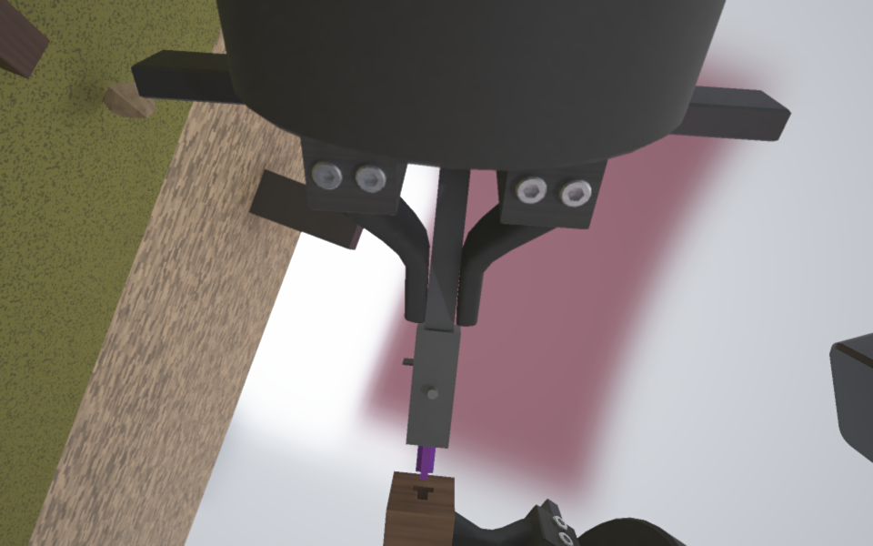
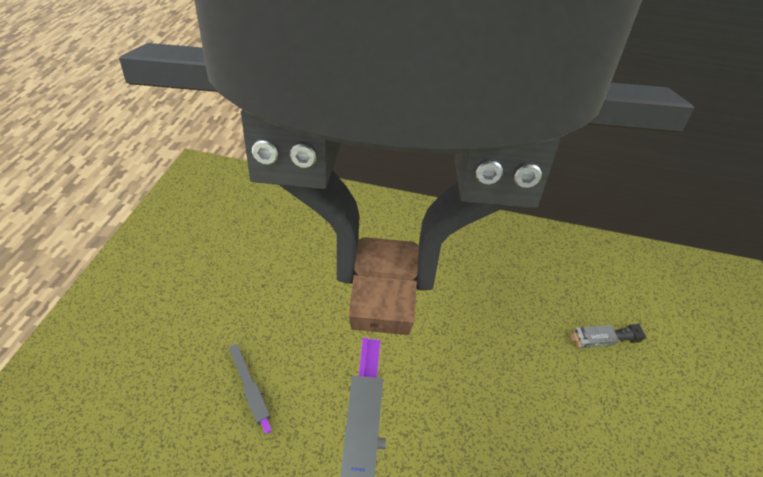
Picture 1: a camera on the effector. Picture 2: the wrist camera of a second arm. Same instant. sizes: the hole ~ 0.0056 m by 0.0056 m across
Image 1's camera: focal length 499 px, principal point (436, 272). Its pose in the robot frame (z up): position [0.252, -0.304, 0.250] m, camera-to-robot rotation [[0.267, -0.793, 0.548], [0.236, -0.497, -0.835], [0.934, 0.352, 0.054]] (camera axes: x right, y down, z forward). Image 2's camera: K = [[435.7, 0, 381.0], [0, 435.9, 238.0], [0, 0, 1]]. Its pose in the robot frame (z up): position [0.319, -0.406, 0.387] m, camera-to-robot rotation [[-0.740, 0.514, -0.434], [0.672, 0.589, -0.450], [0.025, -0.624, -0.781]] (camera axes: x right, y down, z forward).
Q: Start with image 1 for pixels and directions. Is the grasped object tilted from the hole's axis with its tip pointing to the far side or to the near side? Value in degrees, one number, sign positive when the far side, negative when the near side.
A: 0
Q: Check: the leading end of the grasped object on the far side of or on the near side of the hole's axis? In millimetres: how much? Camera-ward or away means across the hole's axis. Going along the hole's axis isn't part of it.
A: Far side, 2.2 mm
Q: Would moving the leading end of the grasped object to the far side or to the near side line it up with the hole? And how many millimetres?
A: Near side, 2.2 mm
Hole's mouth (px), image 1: (422, 492)
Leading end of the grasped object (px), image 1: (424, 474)
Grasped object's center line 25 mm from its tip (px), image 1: (432, 388)
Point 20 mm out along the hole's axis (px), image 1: (429, 423)
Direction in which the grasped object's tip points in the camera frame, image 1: [-0.10, 0.98, 0.17]
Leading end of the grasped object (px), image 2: (371, 339)
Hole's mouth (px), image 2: (380, 326)
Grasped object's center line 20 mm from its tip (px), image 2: (363, 416)
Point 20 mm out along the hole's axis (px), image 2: (373, 401)
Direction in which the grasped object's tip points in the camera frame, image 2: [0.09, -0.91, 0.40]
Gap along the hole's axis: 4.0 mm
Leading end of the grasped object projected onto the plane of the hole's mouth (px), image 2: (373, 325)
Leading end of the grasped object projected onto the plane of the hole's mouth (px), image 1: (422, 487)
